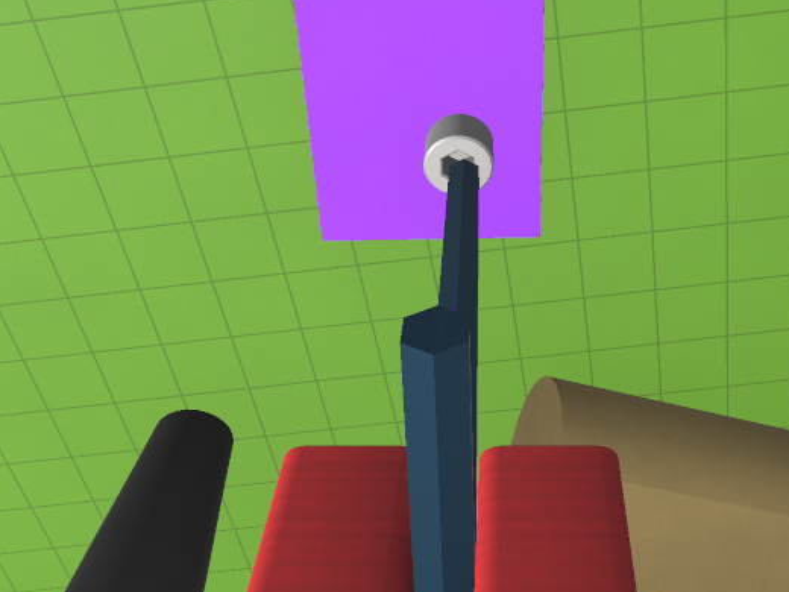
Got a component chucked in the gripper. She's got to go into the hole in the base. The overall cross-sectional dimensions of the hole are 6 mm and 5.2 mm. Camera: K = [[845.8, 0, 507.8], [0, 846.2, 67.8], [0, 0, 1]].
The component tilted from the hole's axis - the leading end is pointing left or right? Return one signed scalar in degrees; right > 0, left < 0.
0
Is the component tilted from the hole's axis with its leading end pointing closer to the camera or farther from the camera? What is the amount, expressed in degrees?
6 deg farther
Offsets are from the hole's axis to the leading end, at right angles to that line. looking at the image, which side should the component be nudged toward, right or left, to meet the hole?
left
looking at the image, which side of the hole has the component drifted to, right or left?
right
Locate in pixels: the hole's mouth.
(458, 167)
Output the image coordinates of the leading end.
(464, 172)
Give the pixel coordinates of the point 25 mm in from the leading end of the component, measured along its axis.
(460, 258)
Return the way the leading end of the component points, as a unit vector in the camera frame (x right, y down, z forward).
[-0.03, -0.35, 0.94]
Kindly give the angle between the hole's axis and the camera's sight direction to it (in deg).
33
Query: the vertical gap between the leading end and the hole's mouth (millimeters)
1.9
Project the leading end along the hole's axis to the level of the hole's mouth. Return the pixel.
(464, 166)
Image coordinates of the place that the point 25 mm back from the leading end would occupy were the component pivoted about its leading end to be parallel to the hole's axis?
(461, 273)
